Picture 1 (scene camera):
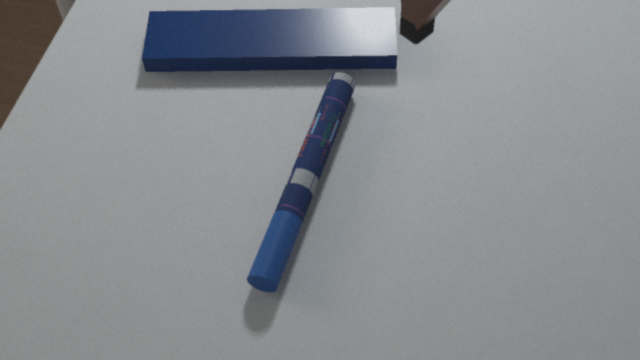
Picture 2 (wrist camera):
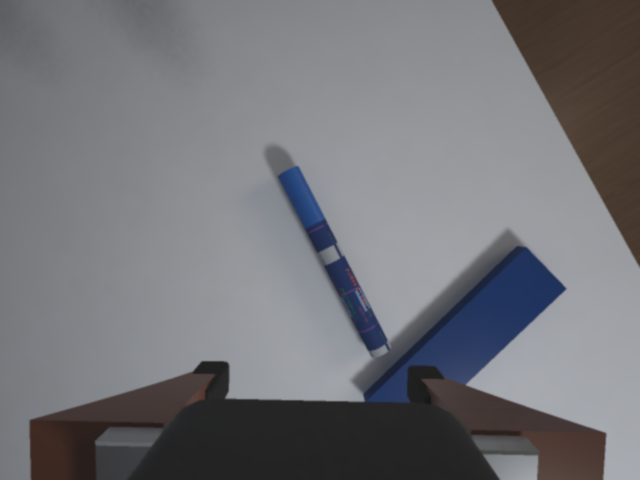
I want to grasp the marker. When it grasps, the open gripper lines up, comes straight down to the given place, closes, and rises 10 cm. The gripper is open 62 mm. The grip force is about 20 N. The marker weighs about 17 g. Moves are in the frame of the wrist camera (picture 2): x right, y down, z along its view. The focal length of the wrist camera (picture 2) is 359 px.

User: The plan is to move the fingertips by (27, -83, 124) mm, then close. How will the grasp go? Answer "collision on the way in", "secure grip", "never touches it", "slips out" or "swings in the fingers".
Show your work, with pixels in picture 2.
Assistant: Open fingertips: (313, 189) and (403, 191)
Their height above the table: 4 mm
Way in: a finger hits the marker at (300, 196).
Answer: collision on the way in

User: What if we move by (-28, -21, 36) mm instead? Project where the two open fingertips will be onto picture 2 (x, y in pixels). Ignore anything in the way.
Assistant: (188, 299) and (326, 302)

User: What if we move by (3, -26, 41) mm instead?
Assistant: (258, 286) and (391, 289)

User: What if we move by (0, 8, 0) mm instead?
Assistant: (229, 398) and (406, 402)

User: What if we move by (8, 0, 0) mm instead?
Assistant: (252, 377) and (429, 381)

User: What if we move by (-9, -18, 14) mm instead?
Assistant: (215, 316) and (374, 319)

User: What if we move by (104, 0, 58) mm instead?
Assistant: (460, 334) and (582, 336)

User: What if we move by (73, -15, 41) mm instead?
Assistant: (409, 311) and (543, 314)

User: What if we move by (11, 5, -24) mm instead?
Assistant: (246, 426) and (466, 431)
